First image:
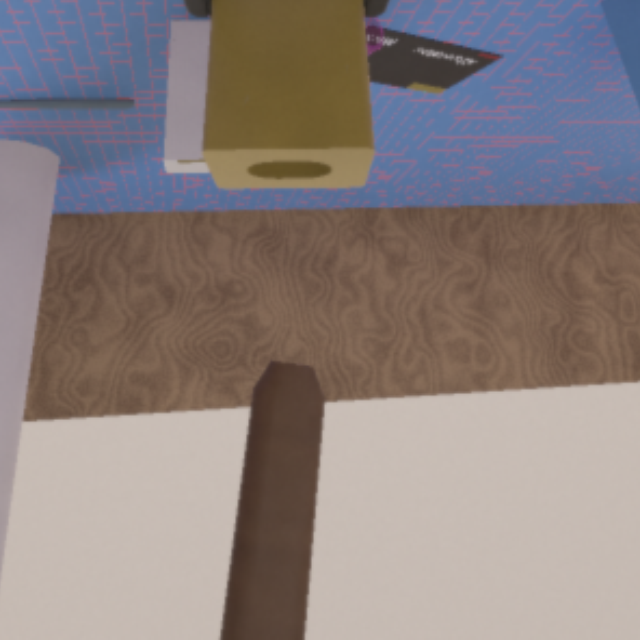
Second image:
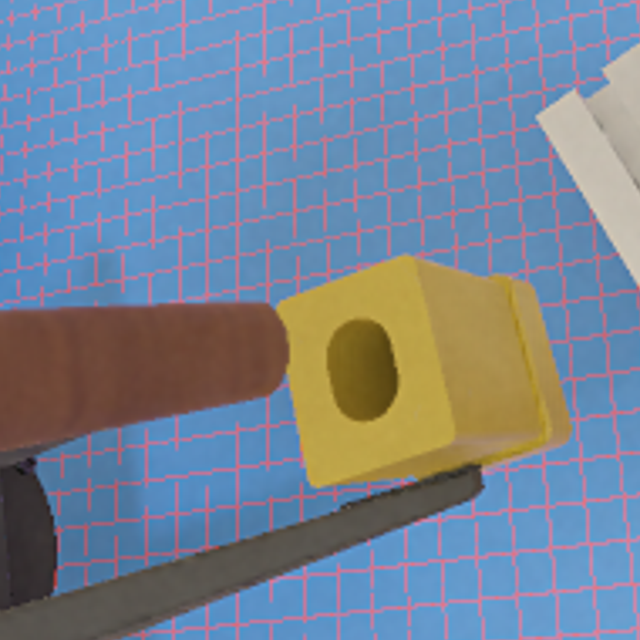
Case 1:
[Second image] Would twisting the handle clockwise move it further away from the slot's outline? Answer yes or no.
Yes
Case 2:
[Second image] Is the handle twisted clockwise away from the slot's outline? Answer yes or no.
Yes
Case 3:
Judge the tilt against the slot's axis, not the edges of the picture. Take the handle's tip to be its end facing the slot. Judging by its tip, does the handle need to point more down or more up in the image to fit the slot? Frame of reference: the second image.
down
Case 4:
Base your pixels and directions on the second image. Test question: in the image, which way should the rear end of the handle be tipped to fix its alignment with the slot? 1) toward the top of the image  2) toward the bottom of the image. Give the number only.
1
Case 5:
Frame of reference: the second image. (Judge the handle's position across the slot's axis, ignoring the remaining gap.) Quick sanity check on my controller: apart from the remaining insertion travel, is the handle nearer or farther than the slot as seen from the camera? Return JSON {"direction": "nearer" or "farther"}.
{"direction": "nearer"}
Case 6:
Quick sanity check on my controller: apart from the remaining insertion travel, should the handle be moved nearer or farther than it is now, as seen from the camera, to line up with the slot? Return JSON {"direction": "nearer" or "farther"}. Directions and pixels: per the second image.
{"direction": "farther"}
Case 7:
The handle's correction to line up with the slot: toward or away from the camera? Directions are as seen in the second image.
Away
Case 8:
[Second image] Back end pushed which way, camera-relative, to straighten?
Away from the camera.
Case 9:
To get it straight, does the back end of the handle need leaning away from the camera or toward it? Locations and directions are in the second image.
Away from the camera
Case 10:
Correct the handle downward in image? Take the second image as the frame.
Yes
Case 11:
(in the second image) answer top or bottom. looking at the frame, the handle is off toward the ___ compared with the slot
top
